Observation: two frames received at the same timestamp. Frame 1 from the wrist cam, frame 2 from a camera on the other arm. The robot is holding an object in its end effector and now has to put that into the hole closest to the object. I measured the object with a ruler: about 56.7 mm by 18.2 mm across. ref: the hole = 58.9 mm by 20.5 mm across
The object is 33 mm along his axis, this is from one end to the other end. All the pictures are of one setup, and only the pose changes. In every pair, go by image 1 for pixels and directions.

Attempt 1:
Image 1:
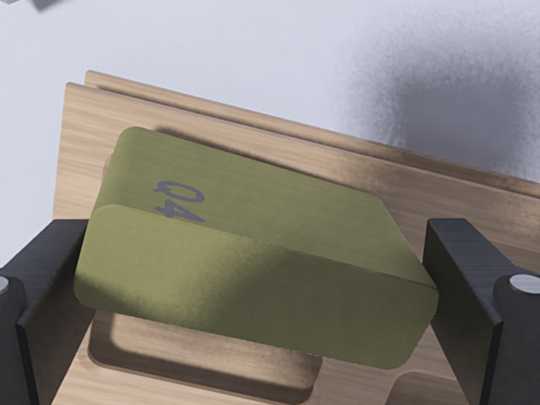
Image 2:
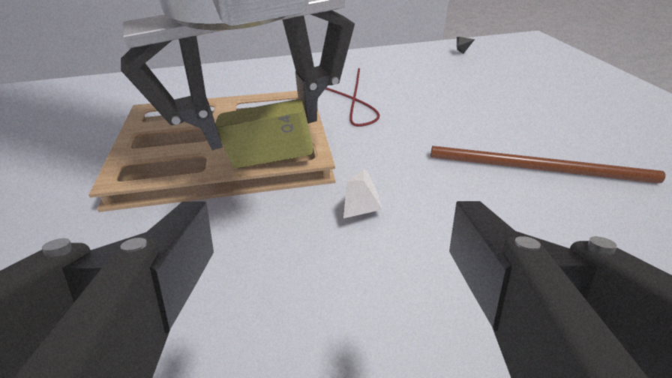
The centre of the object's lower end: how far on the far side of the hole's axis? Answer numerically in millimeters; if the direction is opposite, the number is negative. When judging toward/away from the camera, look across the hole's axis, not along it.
-9.3
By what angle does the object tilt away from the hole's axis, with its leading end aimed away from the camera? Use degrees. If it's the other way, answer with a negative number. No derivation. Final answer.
-1
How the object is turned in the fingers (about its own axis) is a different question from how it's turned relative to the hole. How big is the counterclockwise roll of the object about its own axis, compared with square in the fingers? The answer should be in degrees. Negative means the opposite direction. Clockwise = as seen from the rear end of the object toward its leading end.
-20

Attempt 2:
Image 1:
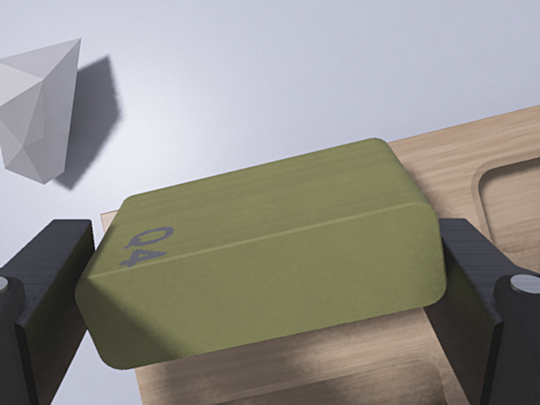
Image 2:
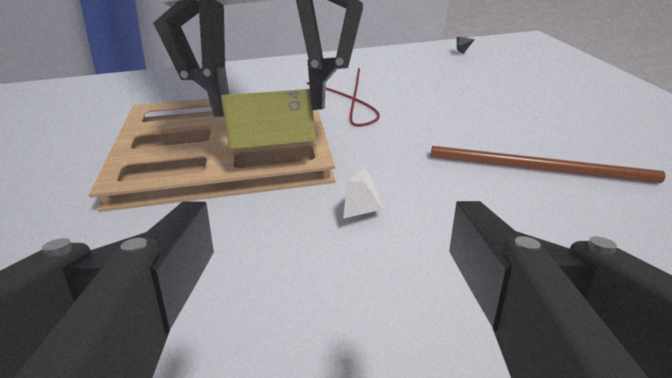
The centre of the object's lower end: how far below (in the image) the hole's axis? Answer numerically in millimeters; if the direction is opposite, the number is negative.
-12.9
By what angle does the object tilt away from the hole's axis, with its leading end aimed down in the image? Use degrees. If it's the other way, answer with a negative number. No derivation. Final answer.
-25
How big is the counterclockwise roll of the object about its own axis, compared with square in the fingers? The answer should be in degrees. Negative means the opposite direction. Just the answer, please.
14
